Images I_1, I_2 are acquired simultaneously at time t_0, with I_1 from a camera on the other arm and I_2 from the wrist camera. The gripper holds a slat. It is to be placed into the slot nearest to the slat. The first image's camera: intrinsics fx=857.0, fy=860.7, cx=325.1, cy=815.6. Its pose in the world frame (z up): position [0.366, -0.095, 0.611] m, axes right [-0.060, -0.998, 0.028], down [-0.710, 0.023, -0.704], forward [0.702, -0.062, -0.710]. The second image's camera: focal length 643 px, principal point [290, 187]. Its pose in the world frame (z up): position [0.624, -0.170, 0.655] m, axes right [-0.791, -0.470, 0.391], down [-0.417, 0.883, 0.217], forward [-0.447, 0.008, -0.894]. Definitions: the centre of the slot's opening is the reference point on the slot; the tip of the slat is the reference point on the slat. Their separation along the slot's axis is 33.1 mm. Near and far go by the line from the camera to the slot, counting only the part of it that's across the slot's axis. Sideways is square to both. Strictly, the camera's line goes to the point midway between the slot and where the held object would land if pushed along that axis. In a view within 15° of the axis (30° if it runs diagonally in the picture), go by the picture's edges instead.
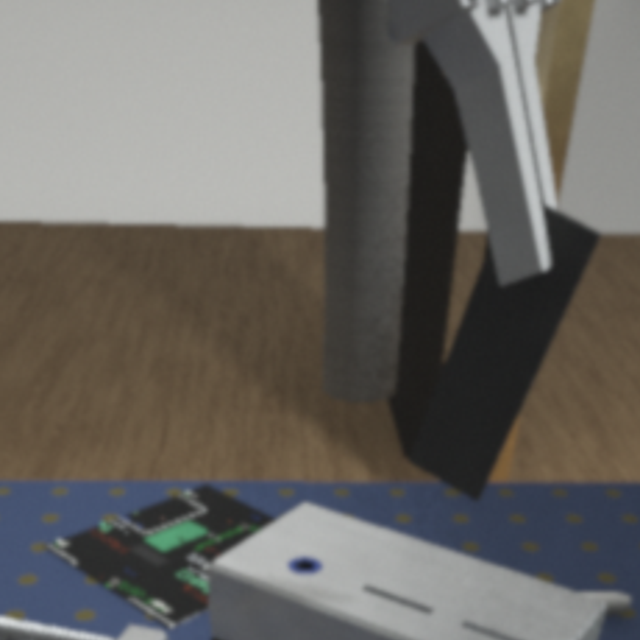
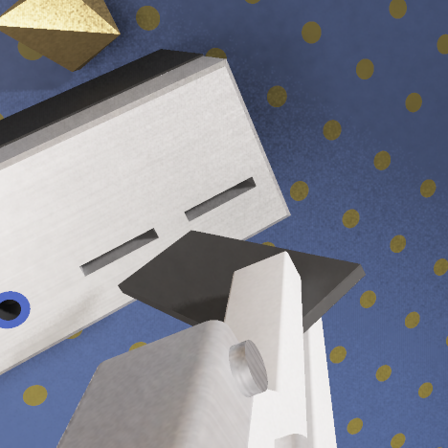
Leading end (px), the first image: [443, 480]
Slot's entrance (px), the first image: [397, 599]
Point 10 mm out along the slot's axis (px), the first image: [400, 566]
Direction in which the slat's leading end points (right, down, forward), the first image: [-0.28, 0.62, 0.74]
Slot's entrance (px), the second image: [119, 251]
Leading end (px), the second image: [157, 260]
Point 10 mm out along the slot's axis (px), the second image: [125, 263]
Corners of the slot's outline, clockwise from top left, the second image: [79, 266], [153, 227], [158, 237], [85, 276]
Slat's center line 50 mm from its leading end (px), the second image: [282, 300]
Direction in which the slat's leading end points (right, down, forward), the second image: [-0.57, -0.03, 0.82]
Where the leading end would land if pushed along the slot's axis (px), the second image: [132, 221]
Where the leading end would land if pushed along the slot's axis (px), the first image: [428, 597]

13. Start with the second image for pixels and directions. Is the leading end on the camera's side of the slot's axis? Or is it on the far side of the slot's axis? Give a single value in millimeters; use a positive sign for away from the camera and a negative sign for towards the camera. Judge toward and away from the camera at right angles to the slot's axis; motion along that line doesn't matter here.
-5.9

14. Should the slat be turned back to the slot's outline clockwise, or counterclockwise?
clockwise

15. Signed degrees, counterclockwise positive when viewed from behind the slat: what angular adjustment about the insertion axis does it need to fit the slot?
-4

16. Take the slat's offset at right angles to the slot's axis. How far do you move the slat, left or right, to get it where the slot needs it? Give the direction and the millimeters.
6.8 mm left

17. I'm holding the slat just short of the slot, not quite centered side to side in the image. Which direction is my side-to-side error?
Rightward.

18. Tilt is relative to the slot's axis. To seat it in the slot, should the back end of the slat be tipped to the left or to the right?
left

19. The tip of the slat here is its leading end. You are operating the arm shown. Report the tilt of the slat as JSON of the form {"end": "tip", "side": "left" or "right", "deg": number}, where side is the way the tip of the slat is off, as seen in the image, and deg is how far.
{"end": "tip", "side": "left", "deg": 15}

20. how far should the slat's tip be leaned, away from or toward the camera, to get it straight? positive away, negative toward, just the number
-4°

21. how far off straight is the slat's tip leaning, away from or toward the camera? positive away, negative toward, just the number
+4°

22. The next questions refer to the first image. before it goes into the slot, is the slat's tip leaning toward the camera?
no

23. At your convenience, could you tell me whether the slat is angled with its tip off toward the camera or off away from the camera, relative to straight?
Away
